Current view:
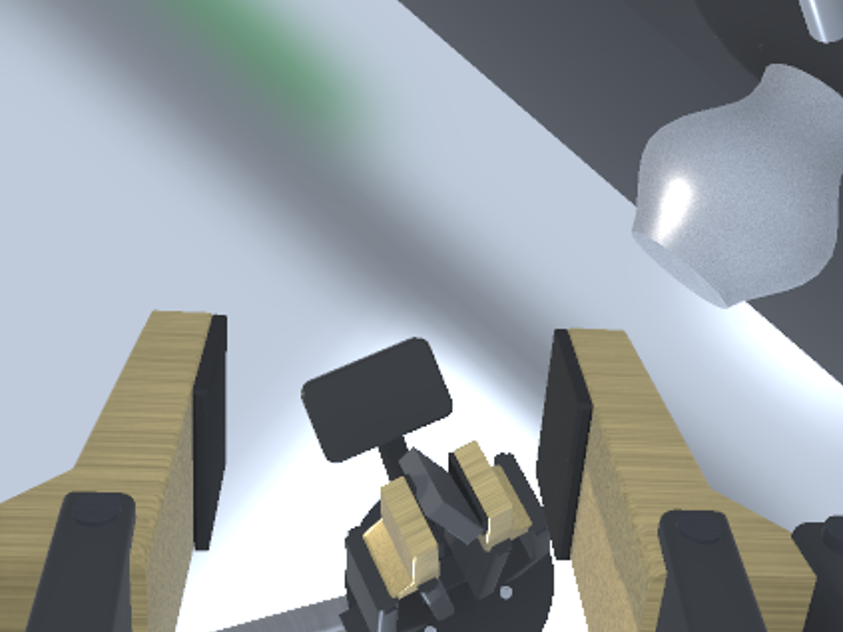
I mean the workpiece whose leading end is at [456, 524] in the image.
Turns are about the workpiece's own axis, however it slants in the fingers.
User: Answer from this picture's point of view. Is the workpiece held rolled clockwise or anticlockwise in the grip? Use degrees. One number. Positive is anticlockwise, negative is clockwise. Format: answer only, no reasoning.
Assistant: 25
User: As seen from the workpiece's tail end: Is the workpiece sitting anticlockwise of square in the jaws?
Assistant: no
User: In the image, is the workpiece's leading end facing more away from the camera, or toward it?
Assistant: toward
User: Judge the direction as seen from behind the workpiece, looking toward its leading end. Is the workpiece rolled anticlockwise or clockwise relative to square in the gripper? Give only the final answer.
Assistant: clockwise
